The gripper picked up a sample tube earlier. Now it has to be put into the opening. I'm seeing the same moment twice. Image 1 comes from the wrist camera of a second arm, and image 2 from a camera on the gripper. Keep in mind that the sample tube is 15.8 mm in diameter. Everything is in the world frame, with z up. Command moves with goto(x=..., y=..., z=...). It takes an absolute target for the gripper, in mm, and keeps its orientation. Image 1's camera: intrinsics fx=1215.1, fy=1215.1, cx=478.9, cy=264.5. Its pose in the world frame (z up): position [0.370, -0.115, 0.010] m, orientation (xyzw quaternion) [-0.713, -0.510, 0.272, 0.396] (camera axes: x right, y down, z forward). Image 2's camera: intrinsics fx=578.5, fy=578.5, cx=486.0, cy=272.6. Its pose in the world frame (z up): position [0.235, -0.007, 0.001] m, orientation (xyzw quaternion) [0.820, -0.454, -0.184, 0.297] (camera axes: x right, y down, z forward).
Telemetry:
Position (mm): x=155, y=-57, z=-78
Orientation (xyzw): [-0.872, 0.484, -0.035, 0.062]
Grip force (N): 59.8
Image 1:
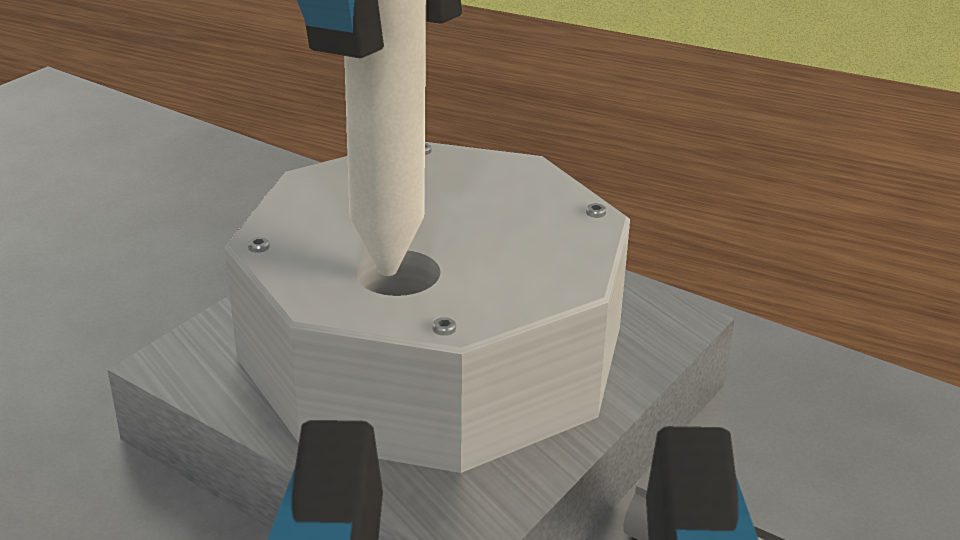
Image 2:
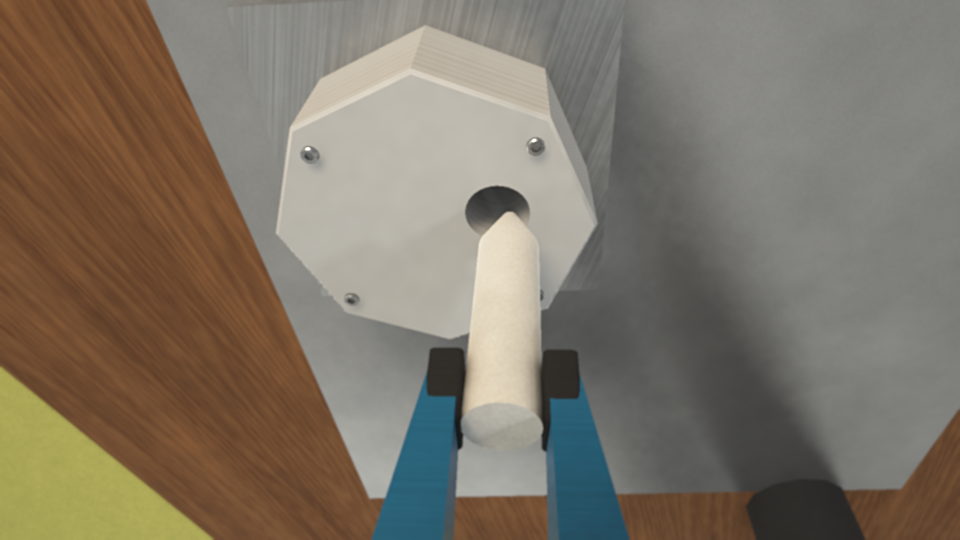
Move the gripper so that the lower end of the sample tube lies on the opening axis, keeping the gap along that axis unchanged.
goto(x=153, y=-54, z=-78)

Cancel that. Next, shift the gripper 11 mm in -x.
goto(x=144, y=-57, z=-78)
